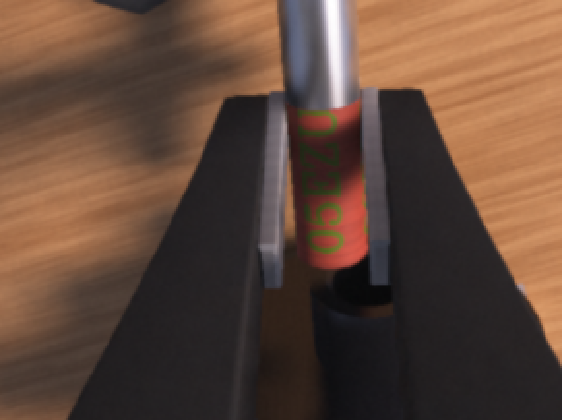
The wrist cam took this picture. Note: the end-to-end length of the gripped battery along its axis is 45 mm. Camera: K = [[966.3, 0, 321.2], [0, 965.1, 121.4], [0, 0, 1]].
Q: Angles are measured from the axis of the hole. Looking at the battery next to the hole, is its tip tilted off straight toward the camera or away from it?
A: Its tip is tilted off toward the camera.
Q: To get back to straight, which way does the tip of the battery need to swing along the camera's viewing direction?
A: Away from the camera
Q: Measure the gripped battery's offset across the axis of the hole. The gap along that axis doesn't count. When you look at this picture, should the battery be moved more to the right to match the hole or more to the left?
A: right
